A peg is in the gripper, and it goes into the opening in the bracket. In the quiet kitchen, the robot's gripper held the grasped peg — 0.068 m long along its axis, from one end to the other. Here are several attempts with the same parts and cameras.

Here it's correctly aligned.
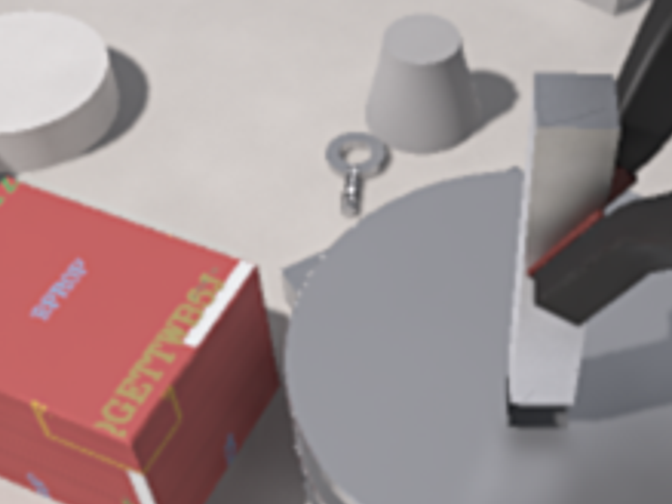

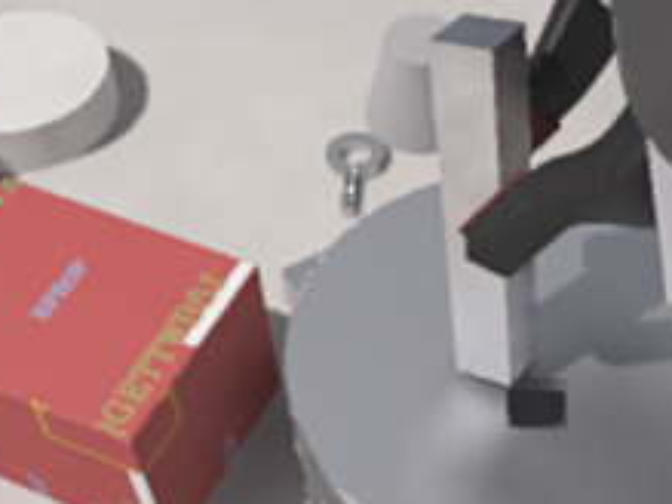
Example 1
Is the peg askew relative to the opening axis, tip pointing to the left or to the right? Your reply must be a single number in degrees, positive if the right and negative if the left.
6
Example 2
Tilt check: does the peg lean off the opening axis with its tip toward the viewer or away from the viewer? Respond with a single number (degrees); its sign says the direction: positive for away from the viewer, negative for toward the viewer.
-14
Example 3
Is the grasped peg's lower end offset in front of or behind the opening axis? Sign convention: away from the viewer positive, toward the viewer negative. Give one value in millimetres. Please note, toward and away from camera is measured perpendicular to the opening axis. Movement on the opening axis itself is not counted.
7
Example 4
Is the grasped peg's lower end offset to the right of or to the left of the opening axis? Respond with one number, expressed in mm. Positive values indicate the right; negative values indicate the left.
-8
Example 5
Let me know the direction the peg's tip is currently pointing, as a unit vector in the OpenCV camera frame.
[0.08, 0.78, 0.62]

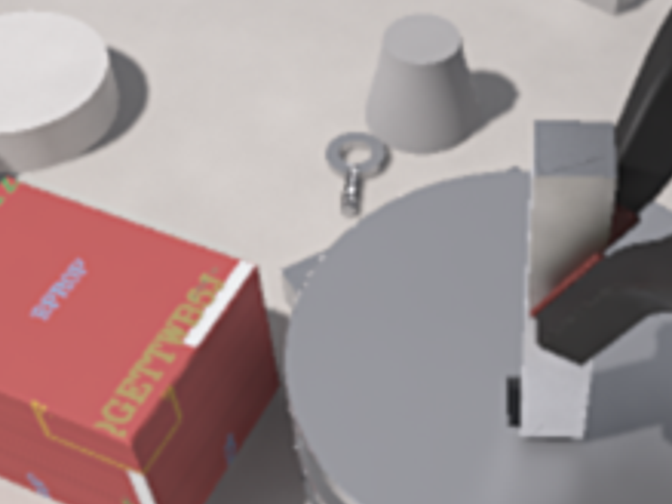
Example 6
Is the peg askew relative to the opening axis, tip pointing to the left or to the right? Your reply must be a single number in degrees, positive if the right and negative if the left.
2
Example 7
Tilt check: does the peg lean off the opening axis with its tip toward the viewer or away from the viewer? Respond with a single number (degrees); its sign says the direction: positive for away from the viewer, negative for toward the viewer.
0
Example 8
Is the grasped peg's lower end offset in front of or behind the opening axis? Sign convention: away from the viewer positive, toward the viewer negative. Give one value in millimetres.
-3
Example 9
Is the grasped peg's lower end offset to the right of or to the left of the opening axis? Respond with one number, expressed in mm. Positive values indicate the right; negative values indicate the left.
3
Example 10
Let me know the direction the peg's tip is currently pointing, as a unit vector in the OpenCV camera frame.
[0.03, 0.59, 0.80]
